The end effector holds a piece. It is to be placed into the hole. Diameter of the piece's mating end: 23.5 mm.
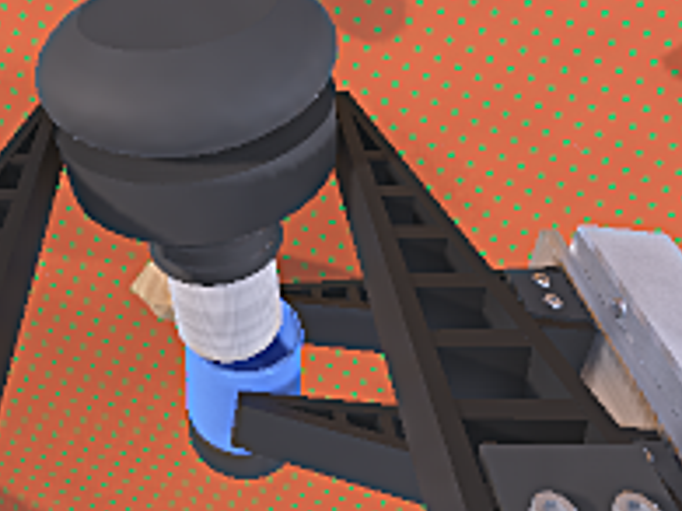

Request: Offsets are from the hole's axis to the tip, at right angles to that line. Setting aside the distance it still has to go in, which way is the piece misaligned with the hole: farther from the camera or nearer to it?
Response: Nearer
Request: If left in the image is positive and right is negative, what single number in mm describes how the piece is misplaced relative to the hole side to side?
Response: +3.0 mm
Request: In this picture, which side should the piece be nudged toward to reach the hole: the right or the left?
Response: It should be nudged toward the right.
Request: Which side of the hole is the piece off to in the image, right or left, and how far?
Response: Left, 3.0 mm
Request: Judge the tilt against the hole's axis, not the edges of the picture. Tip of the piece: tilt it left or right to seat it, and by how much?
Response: Left by 7°
